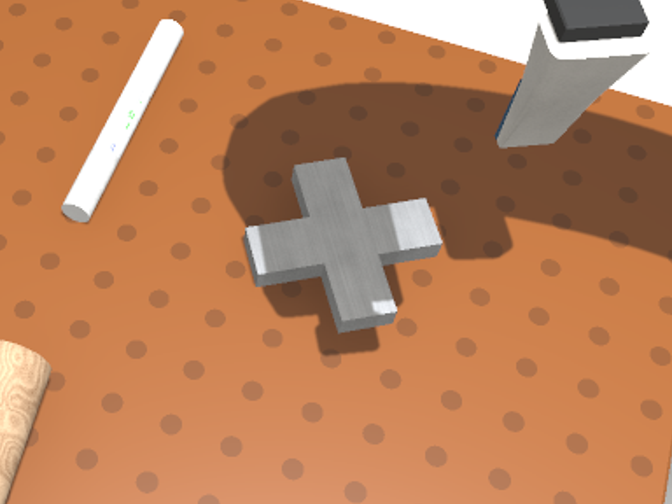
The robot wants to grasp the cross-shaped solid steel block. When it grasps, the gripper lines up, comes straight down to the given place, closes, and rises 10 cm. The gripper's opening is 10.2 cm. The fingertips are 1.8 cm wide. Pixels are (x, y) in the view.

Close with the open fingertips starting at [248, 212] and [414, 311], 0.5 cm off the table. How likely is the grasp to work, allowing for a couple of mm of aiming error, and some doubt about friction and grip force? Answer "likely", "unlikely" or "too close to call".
likely
